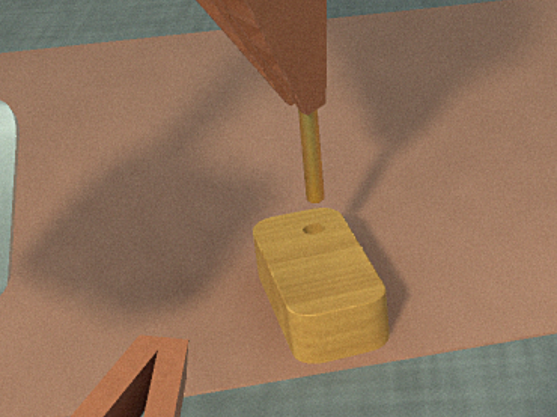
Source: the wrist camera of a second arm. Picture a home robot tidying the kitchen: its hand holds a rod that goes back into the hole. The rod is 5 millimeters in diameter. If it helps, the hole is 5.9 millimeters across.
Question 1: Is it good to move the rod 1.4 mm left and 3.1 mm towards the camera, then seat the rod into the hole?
Not yet. Tilt the rod's back end 2° away from the camera, pivoting on its lower end. Then make that move, and guide it straight in.

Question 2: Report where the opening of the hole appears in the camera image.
[313, 228]

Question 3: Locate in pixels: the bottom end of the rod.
[315, 200]

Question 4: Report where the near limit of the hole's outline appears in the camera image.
[314, 234]

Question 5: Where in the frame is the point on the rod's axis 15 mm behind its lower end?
[311, 152]

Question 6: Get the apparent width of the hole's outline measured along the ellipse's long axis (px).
22

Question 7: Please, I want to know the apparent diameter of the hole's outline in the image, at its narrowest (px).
10

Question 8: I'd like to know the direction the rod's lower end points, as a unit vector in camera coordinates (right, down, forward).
[-0.01, 0.86, 0.51]

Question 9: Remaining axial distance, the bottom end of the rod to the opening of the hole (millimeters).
7.1 mm

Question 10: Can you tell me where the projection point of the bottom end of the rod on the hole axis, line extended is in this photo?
[311, 206]

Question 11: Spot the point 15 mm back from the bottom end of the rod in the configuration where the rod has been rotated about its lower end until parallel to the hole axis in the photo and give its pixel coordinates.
[310, 151]

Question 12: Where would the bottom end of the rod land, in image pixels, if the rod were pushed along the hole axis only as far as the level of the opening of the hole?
[318, 222]
